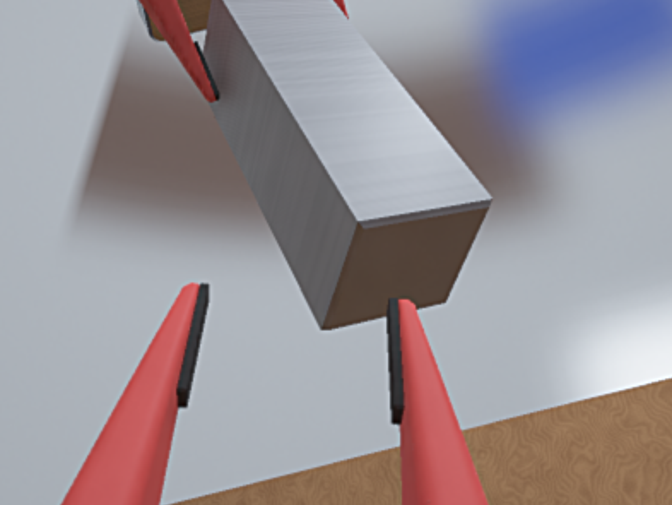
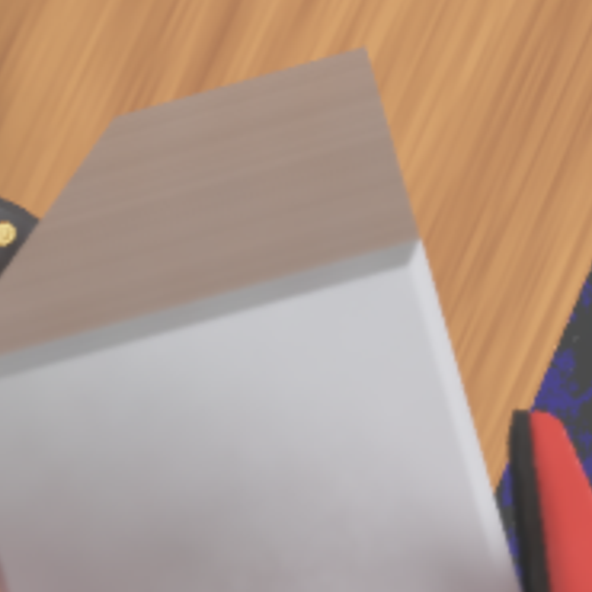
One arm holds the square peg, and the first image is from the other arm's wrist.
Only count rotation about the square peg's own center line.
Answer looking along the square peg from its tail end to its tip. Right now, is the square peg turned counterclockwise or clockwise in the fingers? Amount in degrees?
20 degrees counterclockwise
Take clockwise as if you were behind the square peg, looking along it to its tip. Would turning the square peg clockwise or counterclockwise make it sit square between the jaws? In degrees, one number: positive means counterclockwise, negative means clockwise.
-20
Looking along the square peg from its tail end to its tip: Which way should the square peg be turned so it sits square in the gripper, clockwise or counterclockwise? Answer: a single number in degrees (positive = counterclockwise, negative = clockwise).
-20
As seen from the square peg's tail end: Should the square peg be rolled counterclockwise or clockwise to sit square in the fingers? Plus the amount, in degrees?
20 degrees clockwise
